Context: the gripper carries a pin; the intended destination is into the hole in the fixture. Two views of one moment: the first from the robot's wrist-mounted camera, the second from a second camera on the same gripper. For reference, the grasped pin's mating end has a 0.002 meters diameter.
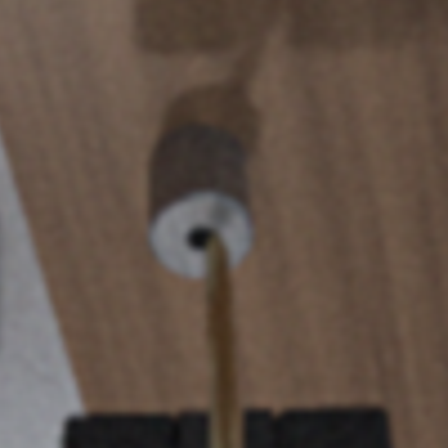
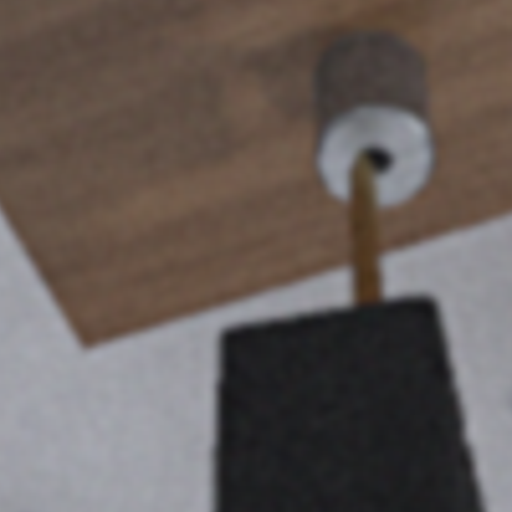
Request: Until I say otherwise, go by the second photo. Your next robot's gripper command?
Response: Shift the pin 1 mm right and 1 mm away from the camera. Then guide it straight in.
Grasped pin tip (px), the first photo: [216, 231]
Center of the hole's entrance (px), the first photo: [200, 238]
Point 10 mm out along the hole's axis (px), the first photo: [203, 315]
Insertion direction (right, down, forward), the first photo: [-0.03, -0.57, 0.82]
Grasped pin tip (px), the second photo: [360, 150]
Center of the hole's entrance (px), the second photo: [375, 161]
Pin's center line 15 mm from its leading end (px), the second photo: [367, 286]
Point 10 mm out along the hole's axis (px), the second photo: [380, 249]
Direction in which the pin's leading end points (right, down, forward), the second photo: [-0.03, -0.57, 0.82]
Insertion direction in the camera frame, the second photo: [-0.03, -0.57, 0.82]
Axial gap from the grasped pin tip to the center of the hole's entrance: 0 mm
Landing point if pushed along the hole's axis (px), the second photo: [360, 148]
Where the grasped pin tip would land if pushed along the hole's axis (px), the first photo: [216, 230]
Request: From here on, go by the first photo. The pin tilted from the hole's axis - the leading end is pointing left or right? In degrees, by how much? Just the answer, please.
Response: 0°
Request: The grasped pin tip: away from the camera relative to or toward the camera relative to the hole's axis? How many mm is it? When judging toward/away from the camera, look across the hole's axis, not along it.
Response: Toward, 1 mm
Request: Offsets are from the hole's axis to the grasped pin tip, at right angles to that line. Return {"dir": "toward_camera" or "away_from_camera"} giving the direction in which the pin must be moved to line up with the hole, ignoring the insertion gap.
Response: {"dir": "away_from_camera"}
